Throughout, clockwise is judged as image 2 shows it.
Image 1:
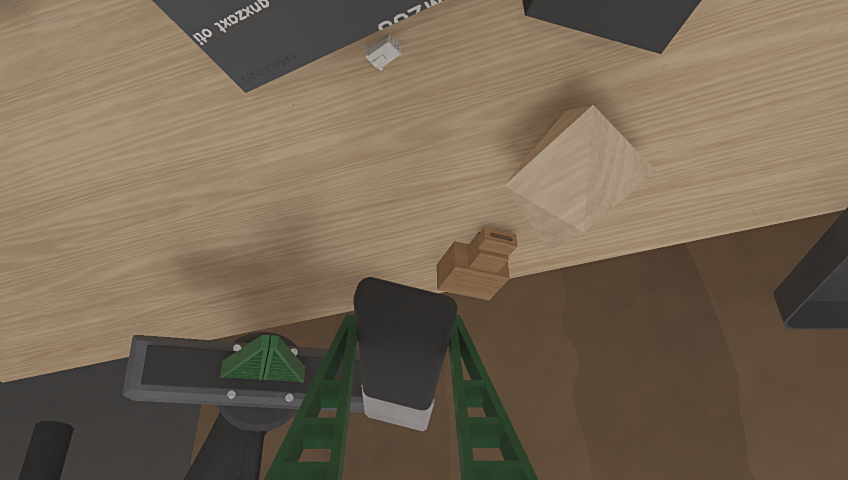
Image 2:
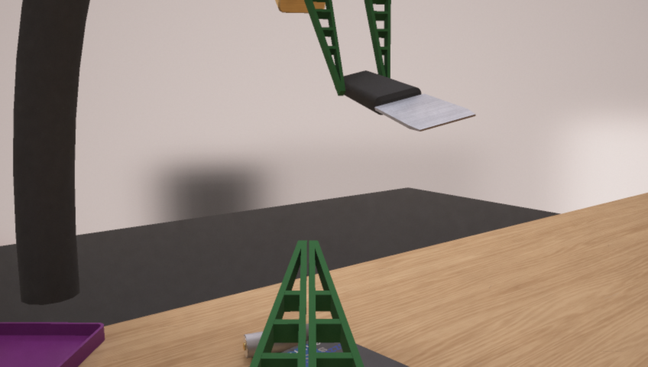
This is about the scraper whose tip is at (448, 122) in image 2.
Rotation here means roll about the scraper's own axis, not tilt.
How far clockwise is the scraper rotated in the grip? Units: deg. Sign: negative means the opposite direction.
-14
